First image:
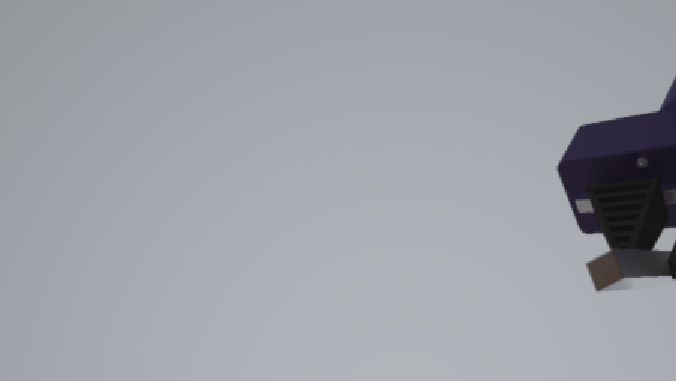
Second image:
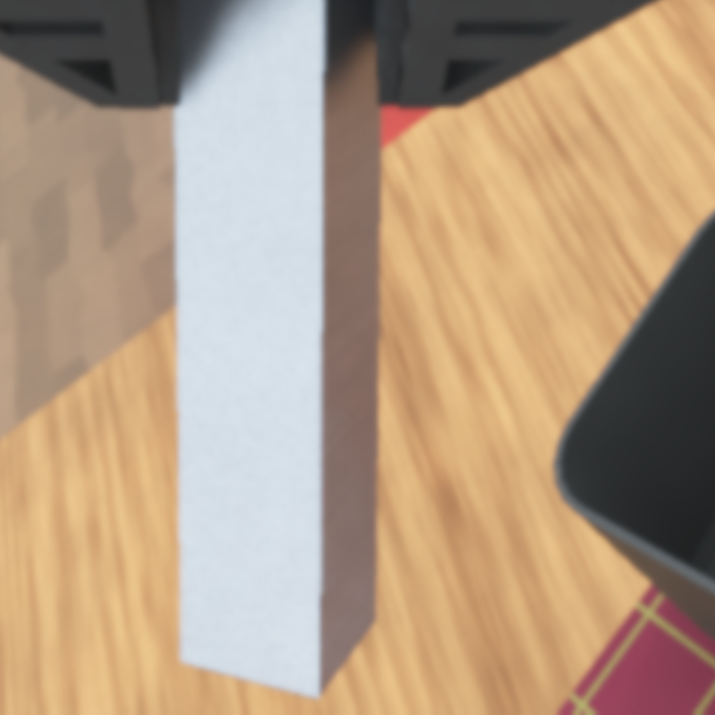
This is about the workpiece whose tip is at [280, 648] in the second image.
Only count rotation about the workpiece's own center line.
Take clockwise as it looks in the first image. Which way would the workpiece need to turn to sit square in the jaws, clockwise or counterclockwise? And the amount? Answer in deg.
25 degrees clockwise
